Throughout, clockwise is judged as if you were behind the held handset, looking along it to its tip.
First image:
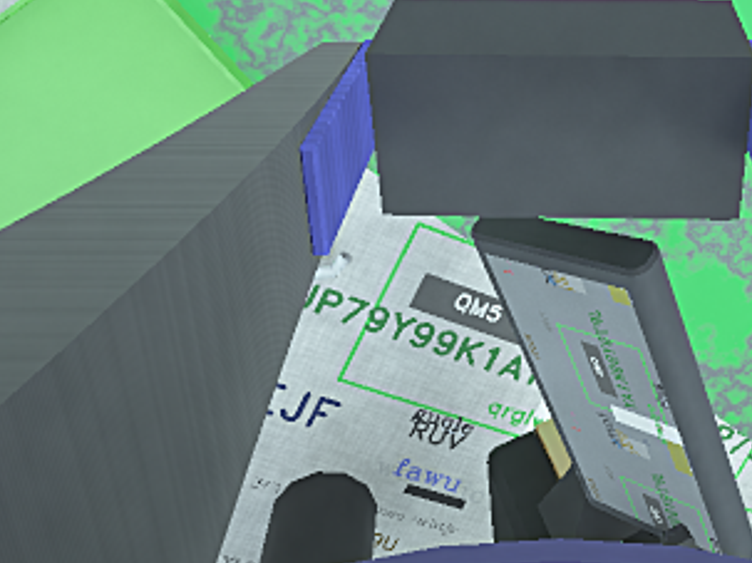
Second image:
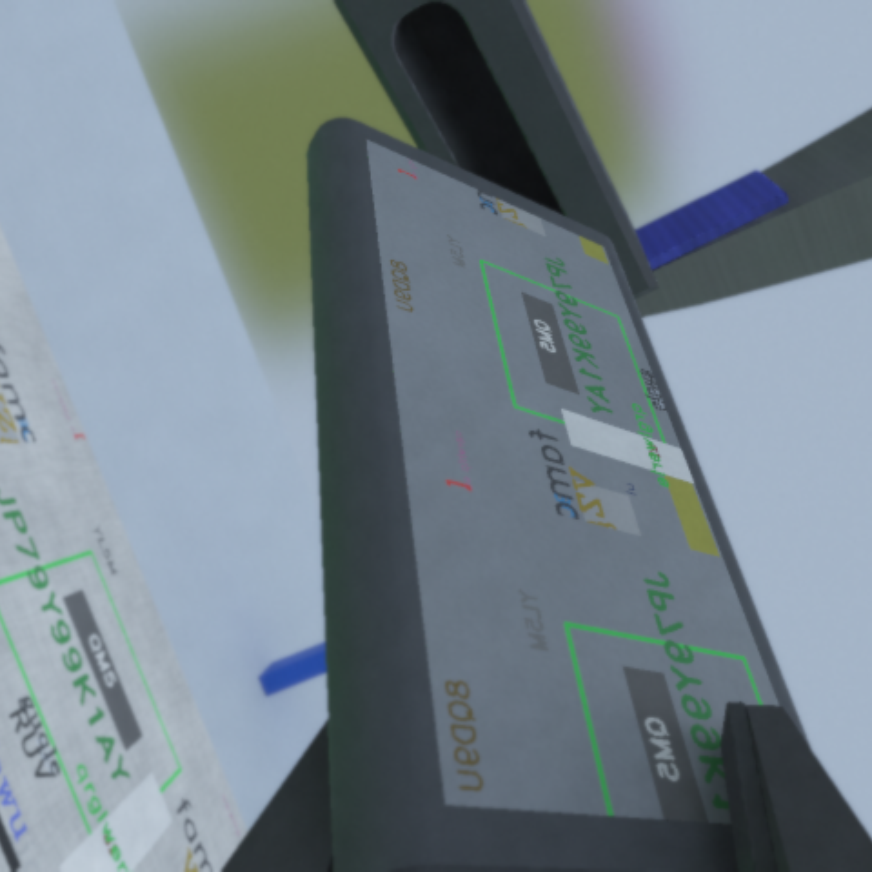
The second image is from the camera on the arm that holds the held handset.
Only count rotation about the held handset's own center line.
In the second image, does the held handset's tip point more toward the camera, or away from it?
Away

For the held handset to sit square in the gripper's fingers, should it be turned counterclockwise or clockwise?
Counterclockwise

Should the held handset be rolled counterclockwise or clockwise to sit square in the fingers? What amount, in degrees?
Counterclockwise, 33°
